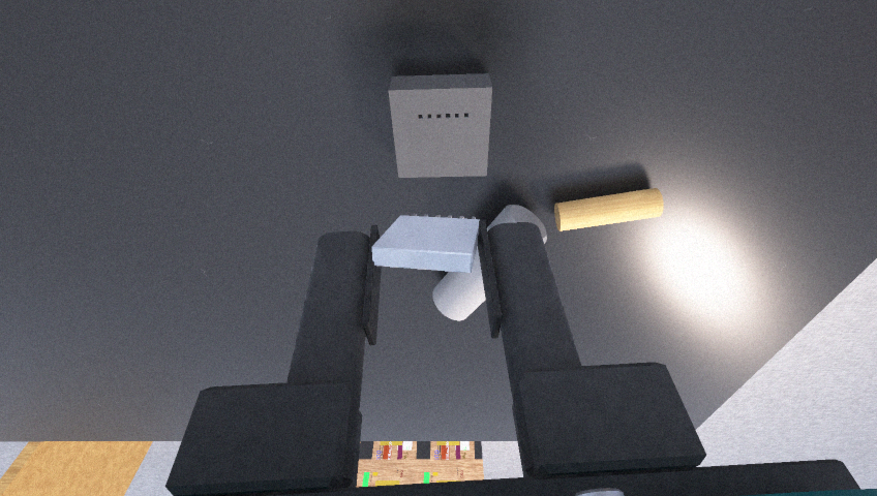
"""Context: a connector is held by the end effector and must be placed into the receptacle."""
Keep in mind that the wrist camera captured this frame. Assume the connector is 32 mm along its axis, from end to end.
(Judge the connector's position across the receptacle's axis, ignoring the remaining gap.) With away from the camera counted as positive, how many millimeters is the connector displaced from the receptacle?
8 mm
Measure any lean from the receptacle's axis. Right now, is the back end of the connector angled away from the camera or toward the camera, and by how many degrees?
Toward the camera, 21 degrees
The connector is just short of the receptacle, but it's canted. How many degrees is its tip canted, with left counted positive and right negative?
-9°
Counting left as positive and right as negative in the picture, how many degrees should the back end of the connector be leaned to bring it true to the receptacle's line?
-9°
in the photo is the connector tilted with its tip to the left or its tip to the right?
right
